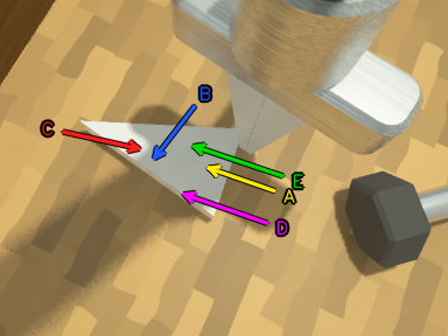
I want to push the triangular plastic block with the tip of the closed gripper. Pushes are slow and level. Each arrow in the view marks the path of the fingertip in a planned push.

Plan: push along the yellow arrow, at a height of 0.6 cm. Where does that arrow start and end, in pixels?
From [274, 190] to [209, 168]

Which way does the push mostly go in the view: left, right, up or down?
left

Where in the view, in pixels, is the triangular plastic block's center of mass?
[178, 158]

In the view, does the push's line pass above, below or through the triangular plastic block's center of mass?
Through it

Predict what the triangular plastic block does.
It slides along with almost no turn.
